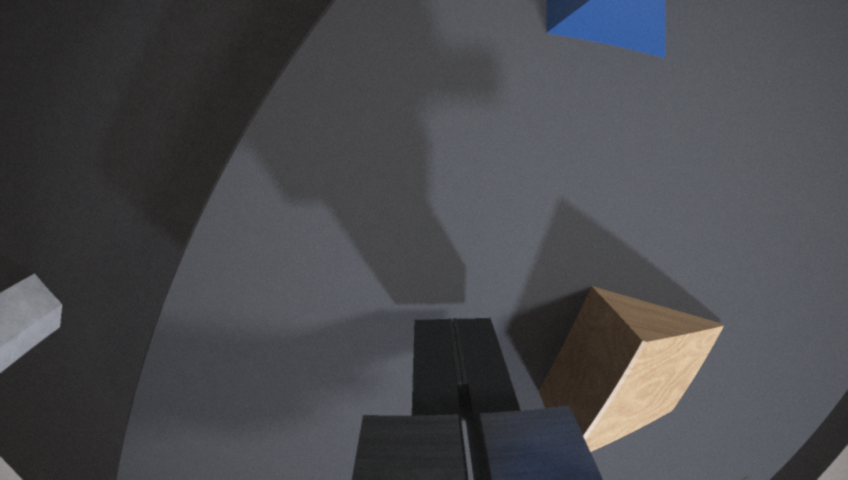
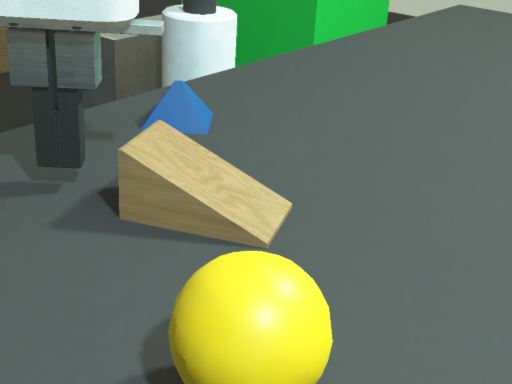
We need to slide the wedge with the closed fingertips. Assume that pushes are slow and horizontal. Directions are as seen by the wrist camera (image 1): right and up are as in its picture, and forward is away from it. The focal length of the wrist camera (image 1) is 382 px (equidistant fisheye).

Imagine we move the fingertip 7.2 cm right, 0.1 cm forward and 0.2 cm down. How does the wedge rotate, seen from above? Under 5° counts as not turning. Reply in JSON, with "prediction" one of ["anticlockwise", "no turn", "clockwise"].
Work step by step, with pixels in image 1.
The push goes from [452, 335] to [629, 330].
In image 1, it goes mostly right.
The center of mass is at [633, 371].
The push's line passes above the center of mass.
Pushing right, above the center of mass, turns it clockwise.
Answer: {"prediction": "clockwise"}
